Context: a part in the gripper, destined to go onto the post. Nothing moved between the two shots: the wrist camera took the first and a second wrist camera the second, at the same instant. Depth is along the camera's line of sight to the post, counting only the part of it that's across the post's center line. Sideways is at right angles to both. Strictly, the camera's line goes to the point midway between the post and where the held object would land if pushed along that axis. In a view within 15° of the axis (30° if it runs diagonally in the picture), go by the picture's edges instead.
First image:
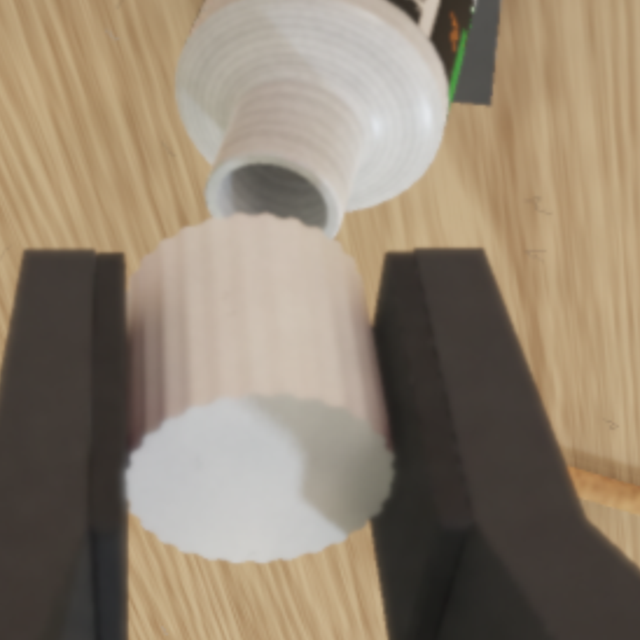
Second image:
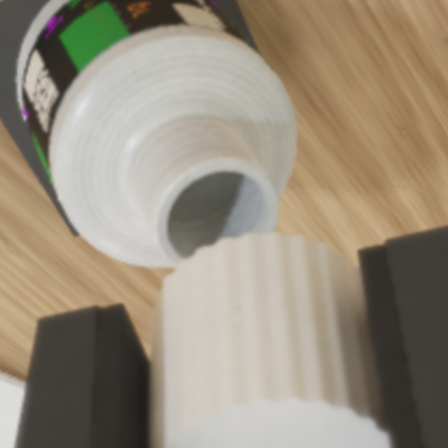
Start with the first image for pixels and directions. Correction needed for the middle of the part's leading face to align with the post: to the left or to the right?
left
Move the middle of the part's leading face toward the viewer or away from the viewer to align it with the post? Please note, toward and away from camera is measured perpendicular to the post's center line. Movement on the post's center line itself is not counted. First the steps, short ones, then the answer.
The first image: leading end at (244, 306), post at (271, 207)
The second image: leading end at (262, 318), post at (218, 219)
Let g be the gap along the axis, d the offset away from the first image's camera, and s the offset to the right in the first image
s ≈ 0.6 mm
In the first image it looks 9.0 mm out along the axis: 0.71 g + 0.7 d = 9.0
In the second image it looks 10.1 mm out along the axis: 0.56 g - 0.77 d - 0.3 s = 10.1
Solving: g = 15.0 mm, d = -2.4 mm
Answer: away
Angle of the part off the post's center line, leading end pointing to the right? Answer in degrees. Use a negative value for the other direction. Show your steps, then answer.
Leading end at (244, 306)
20 mm back along its center line: (259, 483)
If it were straight, that would be at (181, 488)
The difference has a component of 71.5 px to the right
At about 12.69 px/mm, that's 71.5 / 12.69 = 5.6 mm
Its back end leans asin(5.6 / 20) = 16° that way, so its leading end points to the left
Answer: -16
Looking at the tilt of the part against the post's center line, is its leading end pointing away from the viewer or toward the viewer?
away
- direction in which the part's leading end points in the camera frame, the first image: [-0.03, -0.73, 0.68]
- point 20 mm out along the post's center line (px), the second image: (284, 323)
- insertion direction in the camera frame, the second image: [-0.29, -0.58, 0.76]
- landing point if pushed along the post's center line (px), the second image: (215, 241)
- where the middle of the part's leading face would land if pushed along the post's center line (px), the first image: (284, 191)
